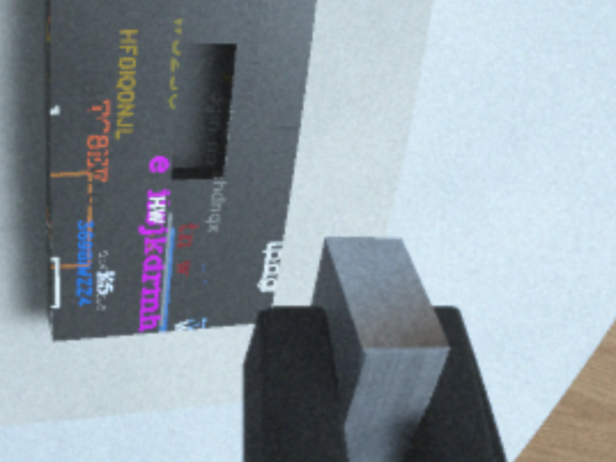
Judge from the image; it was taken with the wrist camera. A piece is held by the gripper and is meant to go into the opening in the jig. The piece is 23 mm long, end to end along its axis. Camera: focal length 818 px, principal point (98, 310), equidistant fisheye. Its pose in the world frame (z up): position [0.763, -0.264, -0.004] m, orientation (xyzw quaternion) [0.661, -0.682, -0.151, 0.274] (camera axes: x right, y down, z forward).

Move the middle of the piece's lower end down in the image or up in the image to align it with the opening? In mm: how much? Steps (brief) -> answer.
Leading end at (343, 316), opening at (203, 113)
Gap along the axis ≈ 69.0 mm
Pushed straight in, it lands at (213, 136)
Its miss has a component of 23.6 px down in the image
Scale that way ≈ 4.21 px/mm
Offset = 23.6 / 4.21 = 5.6 mm
Answer: up, 5.6 mm
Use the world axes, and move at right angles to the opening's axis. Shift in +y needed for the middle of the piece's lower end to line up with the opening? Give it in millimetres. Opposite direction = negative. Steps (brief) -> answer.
Move right ≈ -2.6 mm, along [0.02, -1.00, 0.00]
Move down in the image ≈ -5.6 mm, along [-1.00, -0.02, 0.00]
y: -2.6 × -1.0 + -5.6 × -0.02 = 2.7 mm
Answer: 2.7
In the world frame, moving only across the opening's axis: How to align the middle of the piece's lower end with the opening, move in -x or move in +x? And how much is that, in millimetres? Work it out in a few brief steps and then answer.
Move right ≈ -2.6 mm, along [0.02, -1.00, 0.00]
Move down in the image ≈ -5.6 mm, along [-1.00, -0.02, 0.00]
x: -2.6 × 0.02 + -5.6 × -1.0 = 5.5 mm
Answer: +x, 5.5 mm
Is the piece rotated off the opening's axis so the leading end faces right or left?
right
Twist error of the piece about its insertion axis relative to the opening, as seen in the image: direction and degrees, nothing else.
counterclockwise 2°
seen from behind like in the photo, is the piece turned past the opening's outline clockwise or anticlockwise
anticlockwise
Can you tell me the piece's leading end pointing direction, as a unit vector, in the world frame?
[0.12, -0.17, -0.98]
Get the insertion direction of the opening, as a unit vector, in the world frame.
[0.00, 0.00, -1.00]
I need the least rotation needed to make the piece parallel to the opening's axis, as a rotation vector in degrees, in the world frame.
[10, 7, 0]
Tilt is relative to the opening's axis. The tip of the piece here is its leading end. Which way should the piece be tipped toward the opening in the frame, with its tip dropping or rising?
dropping
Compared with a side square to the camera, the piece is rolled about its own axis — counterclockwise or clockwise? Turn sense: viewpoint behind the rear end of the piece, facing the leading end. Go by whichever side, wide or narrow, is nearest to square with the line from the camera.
clockwise
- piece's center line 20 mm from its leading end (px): (373, 416)
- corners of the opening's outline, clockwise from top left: (180, 44), (236, 44), (223, 178), (171, 180)
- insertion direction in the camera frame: [-0.17, -0.57, 0.80]
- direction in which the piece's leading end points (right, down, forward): [0.00, -0.67, 0.75]
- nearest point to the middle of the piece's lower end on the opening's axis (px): (333, 287)
